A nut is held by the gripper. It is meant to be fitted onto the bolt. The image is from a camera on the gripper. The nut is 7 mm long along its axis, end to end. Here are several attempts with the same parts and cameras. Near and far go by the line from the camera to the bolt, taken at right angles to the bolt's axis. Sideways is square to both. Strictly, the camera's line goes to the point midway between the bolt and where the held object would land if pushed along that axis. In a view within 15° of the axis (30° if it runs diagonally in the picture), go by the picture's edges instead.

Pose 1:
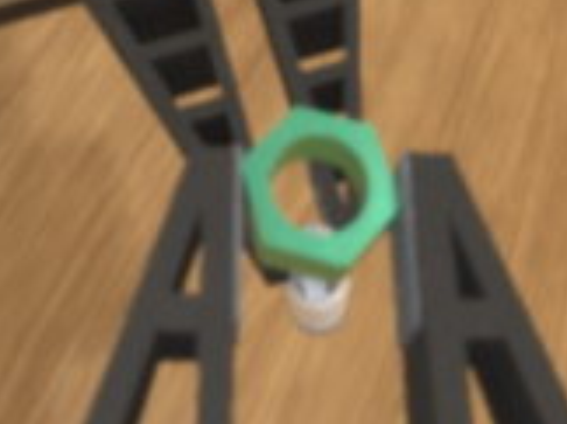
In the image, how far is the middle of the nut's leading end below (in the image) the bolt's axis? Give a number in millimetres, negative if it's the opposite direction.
3.8

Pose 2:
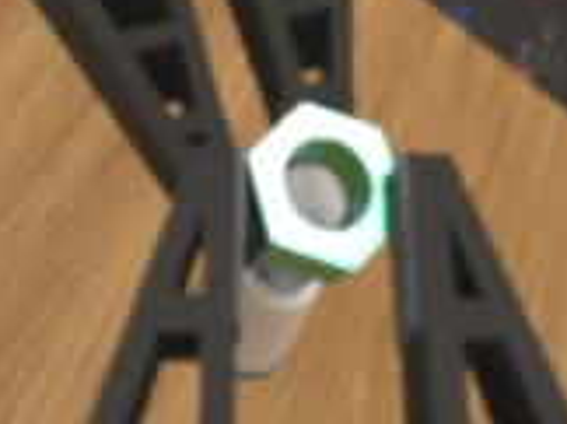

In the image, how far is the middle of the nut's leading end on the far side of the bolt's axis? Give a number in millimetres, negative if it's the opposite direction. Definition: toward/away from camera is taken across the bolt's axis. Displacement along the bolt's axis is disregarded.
-3.9

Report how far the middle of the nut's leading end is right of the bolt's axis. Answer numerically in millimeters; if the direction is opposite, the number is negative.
0.0

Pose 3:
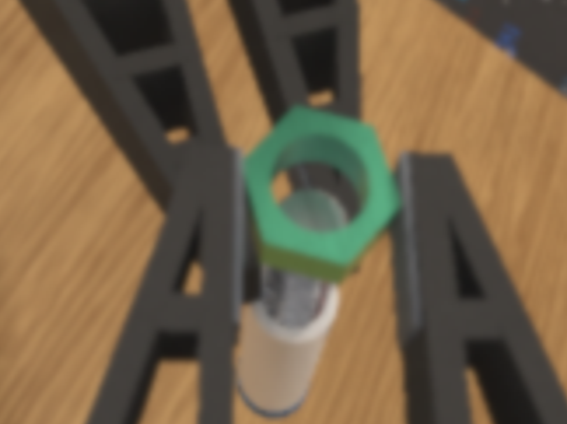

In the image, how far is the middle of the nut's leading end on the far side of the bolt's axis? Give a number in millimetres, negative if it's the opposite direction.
0.1

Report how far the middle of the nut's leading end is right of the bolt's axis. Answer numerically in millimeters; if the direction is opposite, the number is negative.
0.0

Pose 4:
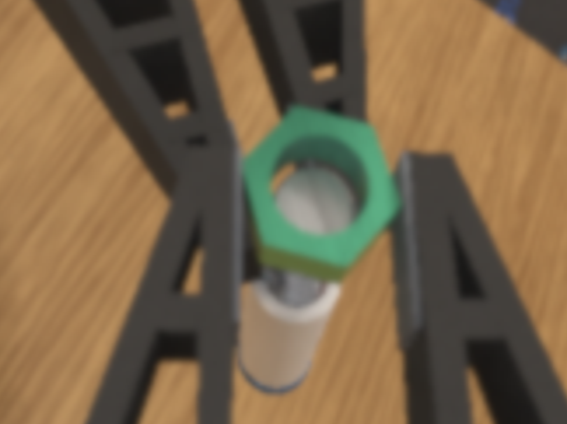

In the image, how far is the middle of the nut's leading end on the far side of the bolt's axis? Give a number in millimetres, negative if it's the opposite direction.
0.0

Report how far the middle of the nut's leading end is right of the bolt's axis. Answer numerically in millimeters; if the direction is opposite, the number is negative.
0.0

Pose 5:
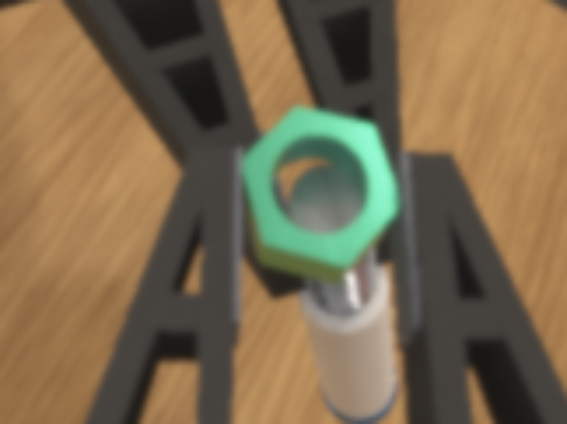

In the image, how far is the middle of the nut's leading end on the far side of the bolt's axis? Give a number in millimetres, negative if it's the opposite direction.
-0.6

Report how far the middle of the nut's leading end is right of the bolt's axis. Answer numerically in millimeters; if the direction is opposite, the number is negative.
-1.4

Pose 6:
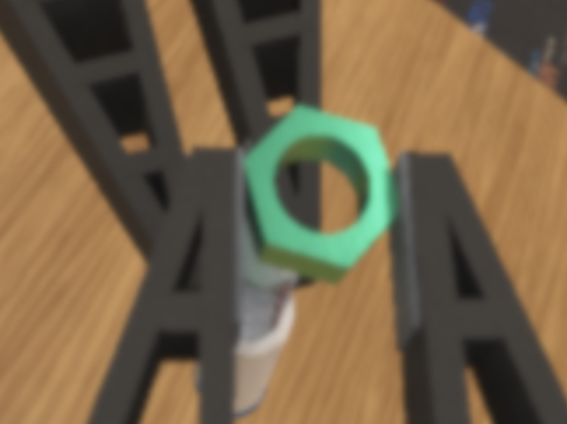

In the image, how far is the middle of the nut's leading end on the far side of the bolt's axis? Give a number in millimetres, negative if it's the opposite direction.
3.6

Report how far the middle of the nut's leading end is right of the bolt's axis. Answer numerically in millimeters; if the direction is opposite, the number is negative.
3.1

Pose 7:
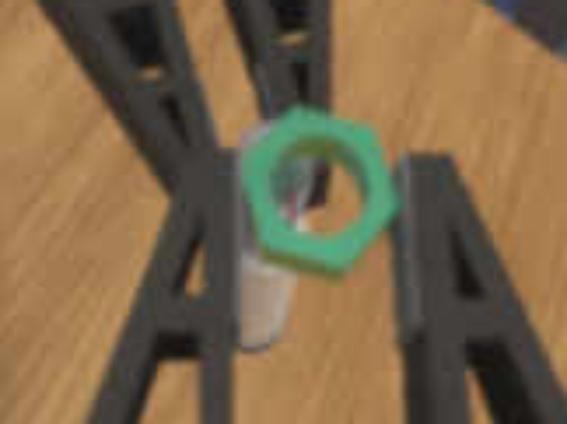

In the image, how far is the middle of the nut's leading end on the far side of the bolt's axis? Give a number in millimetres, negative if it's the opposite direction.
-4.7

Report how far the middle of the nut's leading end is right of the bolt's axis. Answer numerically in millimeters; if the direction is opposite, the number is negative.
4.7

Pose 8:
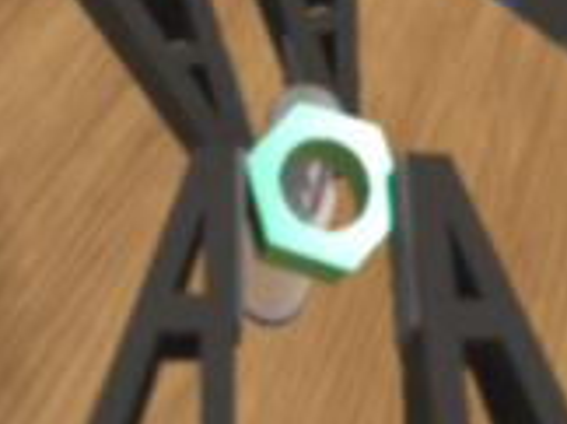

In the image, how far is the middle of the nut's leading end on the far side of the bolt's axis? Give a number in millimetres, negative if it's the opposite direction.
-8.8

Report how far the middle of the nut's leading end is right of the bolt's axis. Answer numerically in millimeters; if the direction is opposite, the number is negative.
2.2
